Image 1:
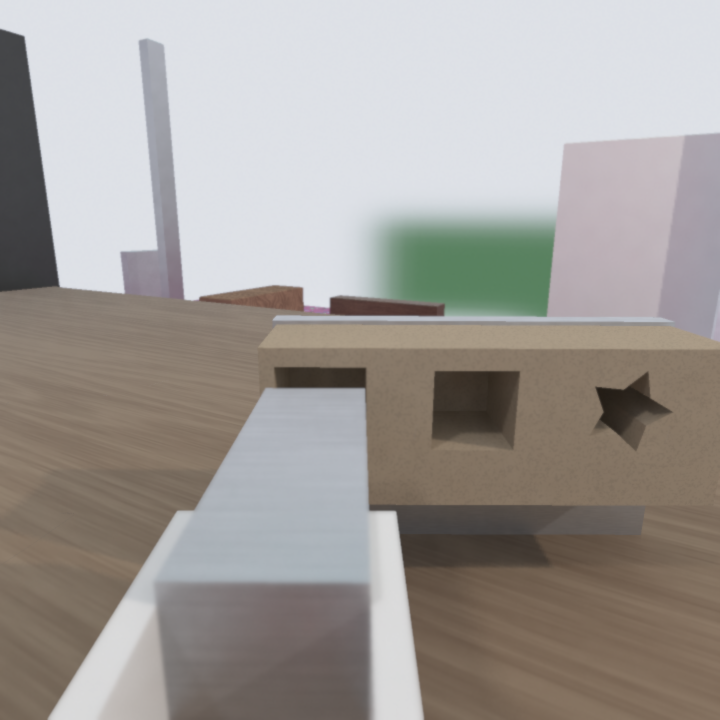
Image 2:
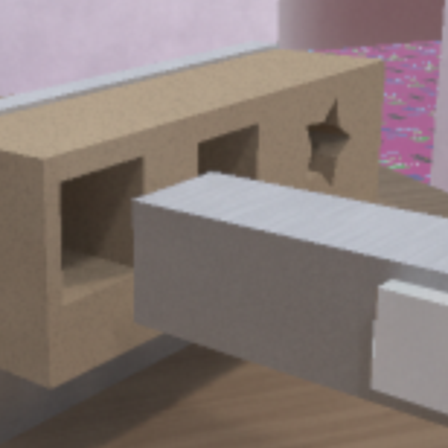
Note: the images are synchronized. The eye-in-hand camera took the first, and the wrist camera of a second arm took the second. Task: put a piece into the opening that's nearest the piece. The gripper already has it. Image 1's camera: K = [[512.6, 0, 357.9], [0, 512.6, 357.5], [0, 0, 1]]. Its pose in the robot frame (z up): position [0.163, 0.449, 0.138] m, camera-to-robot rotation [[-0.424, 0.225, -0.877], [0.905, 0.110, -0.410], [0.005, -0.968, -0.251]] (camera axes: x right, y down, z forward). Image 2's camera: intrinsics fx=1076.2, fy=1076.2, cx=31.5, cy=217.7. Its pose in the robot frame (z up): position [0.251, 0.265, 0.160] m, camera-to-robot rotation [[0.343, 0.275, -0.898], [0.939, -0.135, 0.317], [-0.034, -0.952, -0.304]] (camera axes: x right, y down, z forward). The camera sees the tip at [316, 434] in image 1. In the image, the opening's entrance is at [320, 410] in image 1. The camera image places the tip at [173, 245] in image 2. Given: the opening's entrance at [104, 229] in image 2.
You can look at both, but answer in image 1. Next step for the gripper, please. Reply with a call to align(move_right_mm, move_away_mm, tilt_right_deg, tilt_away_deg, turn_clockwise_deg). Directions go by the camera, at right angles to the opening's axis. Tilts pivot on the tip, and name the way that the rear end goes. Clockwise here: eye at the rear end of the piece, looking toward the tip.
align(0.1, 0.4, 0, 0, 0)
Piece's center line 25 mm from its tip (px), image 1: [308, 472]
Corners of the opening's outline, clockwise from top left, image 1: [273, 367], [366, 367], [365, 452], [277, 452]
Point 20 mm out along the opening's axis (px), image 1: [316, 433]
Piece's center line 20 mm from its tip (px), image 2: [245, 264]
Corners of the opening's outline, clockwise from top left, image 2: [59, 182], [143, 155], [144, 270], [62, 305]
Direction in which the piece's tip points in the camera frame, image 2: [-0.71, -0.19, 0.68]
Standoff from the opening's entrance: 22 mm
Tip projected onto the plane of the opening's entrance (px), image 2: [104, 227]
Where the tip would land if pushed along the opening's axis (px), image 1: [320, 409]
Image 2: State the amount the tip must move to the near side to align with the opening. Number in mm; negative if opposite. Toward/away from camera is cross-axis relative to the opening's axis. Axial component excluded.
0
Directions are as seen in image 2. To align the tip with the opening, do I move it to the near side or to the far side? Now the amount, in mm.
0 mm
